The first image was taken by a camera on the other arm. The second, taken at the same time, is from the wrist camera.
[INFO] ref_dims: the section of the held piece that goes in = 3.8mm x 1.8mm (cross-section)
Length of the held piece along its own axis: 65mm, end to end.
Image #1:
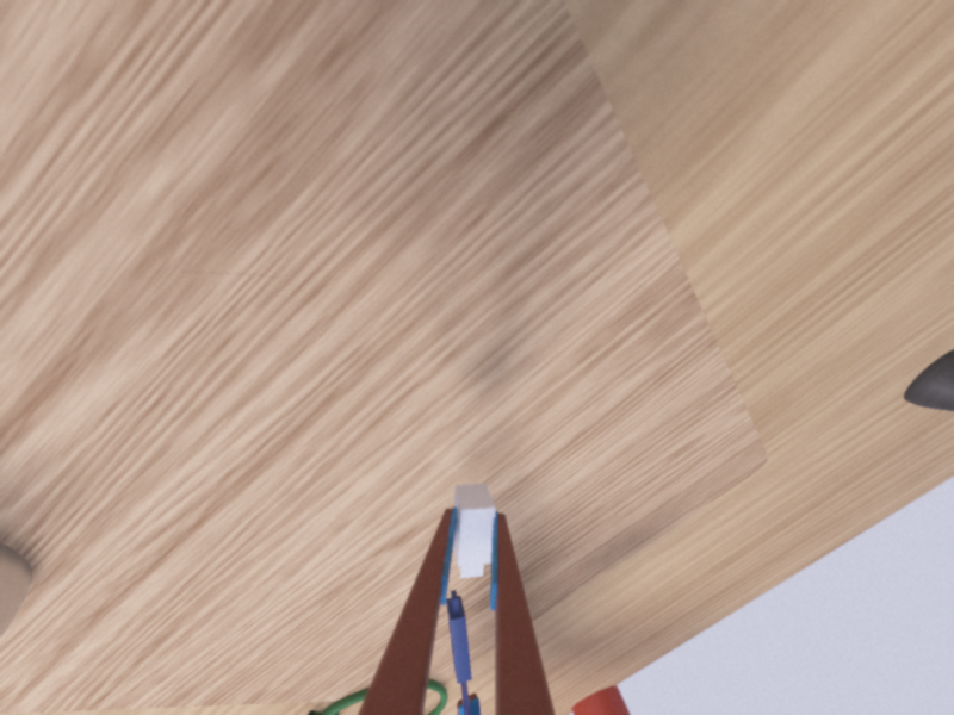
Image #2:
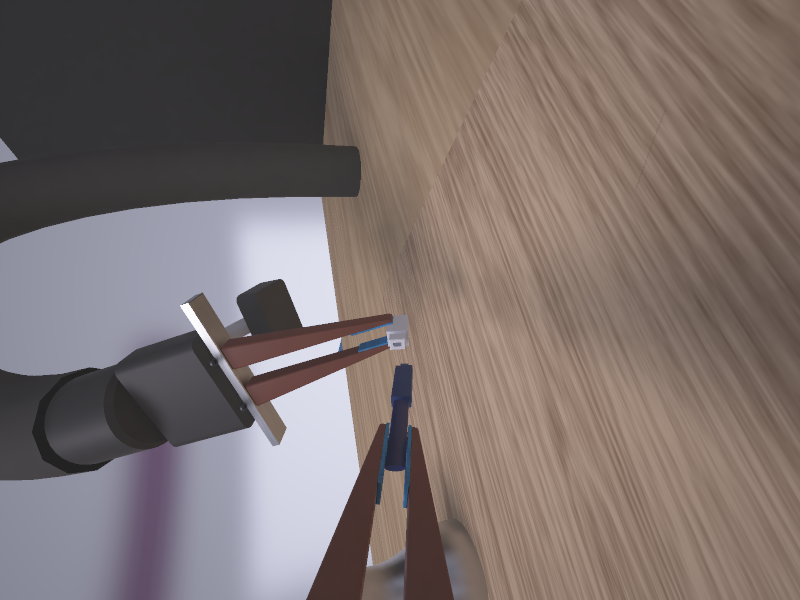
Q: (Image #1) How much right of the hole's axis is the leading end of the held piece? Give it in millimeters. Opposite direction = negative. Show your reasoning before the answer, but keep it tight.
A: Tip at (454, 594), hole at (469, 566)
Gap along the axis ≈ 13.6 mm
Pushed straight in, it lands at (456, 558)
Its miss has a component of 13.1 px left
Scale that way ≈ 3.36 px/mm
Offset = 13.1 / 3.36 = 3.9 mm
So: -3.9
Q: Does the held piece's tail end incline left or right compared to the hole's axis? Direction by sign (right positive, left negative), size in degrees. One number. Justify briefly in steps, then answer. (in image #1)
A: Tip at (454, 594)
30 mm back along its center line: (462, 667)
If it were straight, that would be at (449, 668)
The difference has a component of 12.7 px right
At about 3.04 px/mm, that's 12.7 / 3.04 = 4.2 mm
Its tail end leans asin(4.2 / 30) = 8° that way, so its tip points left
So: 8
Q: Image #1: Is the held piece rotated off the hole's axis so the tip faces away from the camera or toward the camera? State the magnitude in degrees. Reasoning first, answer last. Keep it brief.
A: Tip at (454, 594)
30 mm back along its center line: (462, 667)
If it were straight, that would be at (449, 668)
The difference has a component of 0.8 px away from the camera
At about 3.1 px/mm, that's 0.8 / 3.1 = 0.3 mm
Its tail end leans asin(0.3 / 30) = 1° that way, so its tip points toward the camera
So: 1 deg toward
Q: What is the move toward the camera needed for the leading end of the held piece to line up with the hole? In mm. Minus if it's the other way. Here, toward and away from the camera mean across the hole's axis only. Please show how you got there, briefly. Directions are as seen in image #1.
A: Image #1: tip at (454, 594), hole at (469, 566)
Image #2: tip at (404, 365), hole at (397, 344)
Let g be the gap along the axis, d the offset away from image #1's camera, and s the offset to the right in image #1
s ≈ -3.9 mm
In image #1 it looks 8.0 mm out along the axis: 0.73 g - 0.69 d - 0.01 s = 8.0
In image #2 it looks 4.0 mm across the axis (right is positive): 0.93 d - 0.36 s = 4.0
Solving: g = 13.5 mm, d = 2.8 mm
So: 2.8
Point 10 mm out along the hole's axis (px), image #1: (467, 594)
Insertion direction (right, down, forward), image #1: [0.06, -0.96, -0.26]
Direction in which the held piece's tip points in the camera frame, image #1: [-0.08, -0.96, -0.26]
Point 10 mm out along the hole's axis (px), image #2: (396, 355)
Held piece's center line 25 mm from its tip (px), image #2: (402, 393)
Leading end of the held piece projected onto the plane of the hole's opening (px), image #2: (405, 349)
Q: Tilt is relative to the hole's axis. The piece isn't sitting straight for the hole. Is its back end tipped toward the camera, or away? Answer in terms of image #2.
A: Toward
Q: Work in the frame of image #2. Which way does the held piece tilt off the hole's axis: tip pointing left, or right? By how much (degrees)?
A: 2 deg right
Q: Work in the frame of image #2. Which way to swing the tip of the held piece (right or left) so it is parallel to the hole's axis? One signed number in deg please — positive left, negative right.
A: 2
